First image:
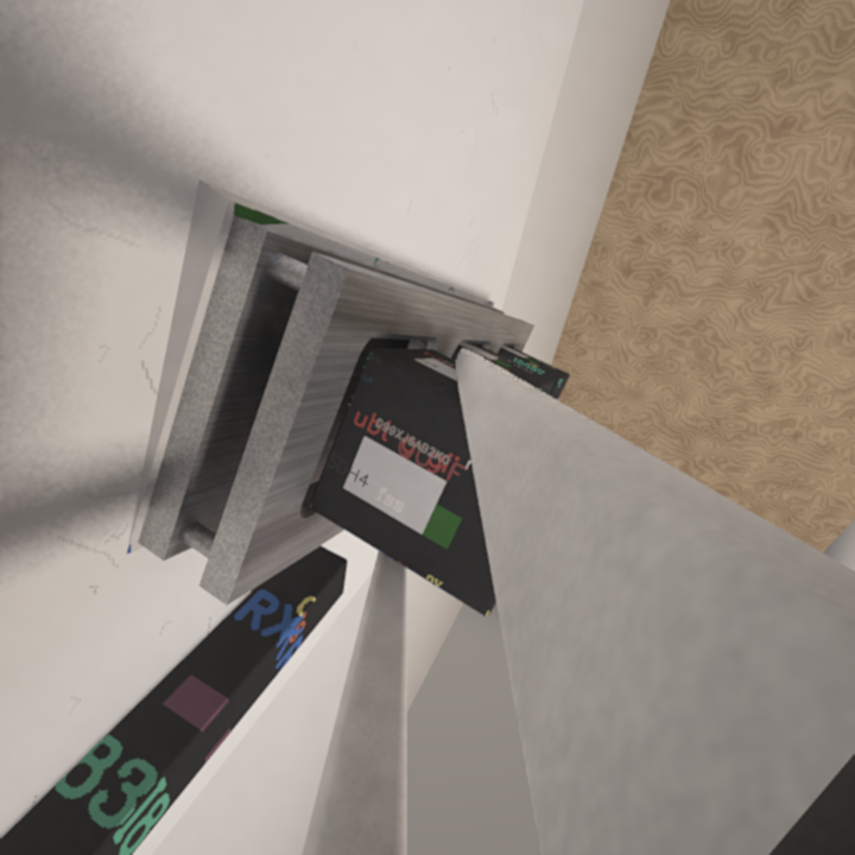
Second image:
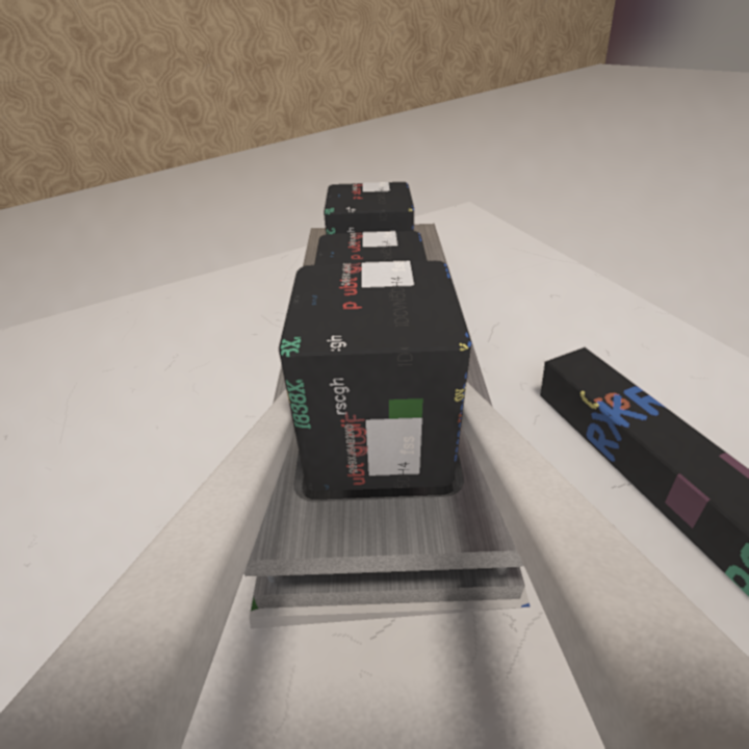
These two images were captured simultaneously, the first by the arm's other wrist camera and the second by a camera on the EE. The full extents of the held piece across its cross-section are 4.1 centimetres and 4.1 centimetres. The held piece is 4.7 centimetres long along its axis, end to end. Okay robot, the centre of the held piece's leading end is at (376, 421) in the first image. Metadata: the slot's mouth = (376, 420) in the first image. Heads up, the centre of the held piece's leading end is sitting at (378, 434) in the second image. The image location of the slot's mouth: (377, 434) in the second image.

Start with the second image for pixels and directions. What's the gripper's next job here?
It's lined up and straight, so slide it straight in.
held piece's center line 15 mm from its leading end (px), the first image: (426, 449)
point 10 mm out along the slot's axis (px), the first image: (409, 438)
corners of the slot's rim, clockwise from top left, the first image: (369, 340), (437, 343), (381, 474), (301, 515)
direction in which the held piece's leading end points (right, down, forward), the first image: [-0.85, -0.45, 0.25]
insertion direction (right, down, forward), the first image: [-0.86, -0.45, 0.25]
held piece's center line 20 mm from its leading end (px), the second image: (376, 384)
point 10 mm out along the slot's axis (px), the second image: (376, 410)
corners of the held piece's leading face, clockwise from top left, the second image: (317, 393), (435, 388), (453, 485), (307, 490)
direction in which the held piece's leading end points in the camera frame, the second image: [0.03, 0.77, 0.64]
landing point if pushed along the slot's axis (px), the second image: (378, 434)
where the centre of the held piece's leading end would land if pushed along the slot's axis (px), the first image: (375, 421)
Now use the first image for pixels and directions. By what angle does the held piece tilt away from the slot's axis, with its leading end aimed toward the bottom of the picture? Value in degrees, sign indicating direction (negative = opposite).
0
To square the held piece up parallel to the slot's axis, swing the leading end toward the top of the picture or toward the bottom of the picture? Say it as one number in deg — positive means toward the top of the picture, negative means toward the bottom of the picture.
0
